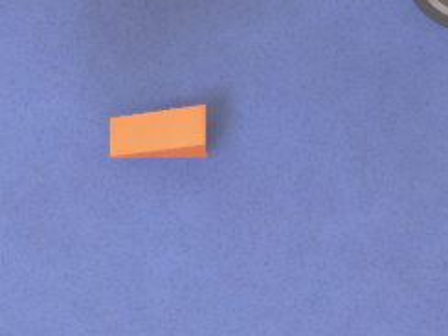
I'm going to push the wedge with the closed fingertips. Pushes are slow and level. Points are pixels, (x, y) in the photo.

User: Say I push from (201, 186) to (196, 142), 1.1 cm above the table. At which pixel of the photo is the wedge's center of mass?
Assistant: (170, 133)

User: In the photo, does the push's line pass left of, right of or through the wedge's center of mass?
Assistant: Right of it

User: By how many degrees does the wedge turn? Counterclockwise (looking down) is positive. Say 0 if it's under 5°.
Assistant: 26
